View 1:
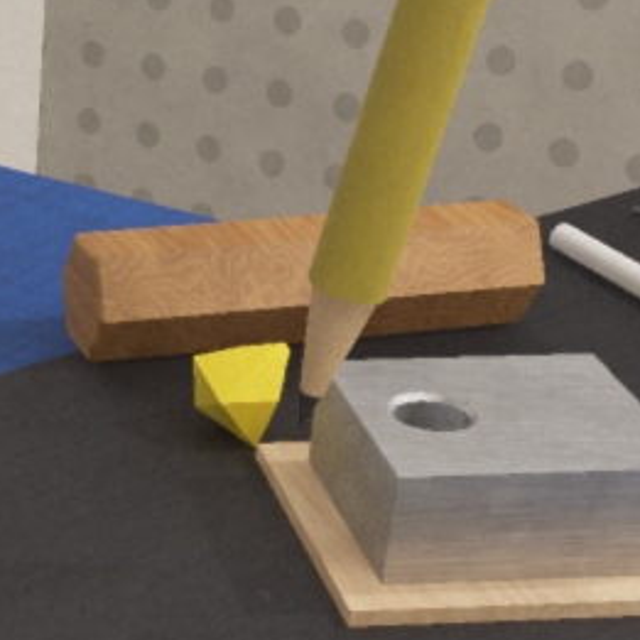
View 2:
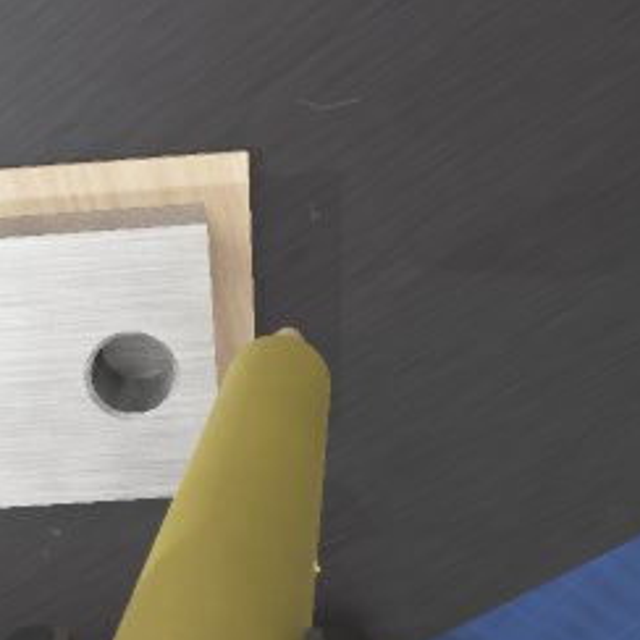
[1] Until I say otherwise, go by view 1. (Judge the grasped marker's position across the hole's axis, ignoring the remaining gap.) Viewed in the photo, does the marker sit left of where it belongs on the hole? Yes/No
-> Yes
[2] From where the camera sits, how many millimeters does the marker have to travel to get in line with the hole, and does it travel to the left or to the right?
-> 30.2 mm, to the right
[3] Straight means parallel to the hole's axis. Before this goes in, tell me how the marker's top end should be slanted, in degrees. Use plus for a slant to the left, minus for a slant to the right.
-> +10.1°
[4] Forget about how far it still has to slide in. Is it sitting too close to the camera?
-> Yes
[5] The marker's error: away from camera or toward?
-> Toward the camera.
